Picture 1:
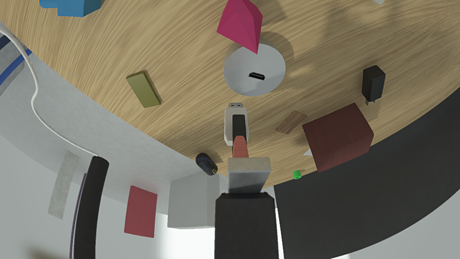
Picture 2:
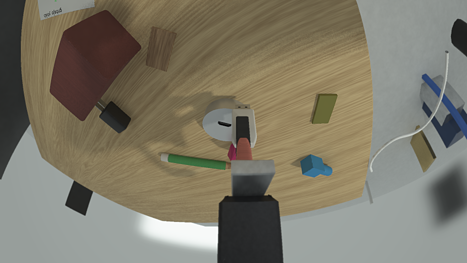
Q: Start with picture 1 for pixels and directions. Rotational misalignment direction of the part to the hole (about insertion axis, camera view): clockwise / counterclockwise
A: counterclockwise
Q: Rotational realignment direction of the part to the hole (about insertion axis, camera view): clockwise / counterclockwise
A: clockwise
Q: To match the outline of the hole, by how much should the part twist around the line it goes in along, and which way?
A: Clockwise, 16°.
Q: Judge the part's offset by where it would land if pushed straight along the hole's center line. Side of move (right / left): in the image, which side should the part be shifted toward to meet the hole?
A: Right
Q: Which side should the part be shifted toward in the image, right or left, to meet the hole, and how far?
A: Right, 25 mm
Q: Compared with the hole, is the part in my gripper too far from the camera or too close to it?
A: It's too far from the camera.
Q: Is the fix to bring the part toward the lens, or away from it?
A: Toward the lens, 26 mm.
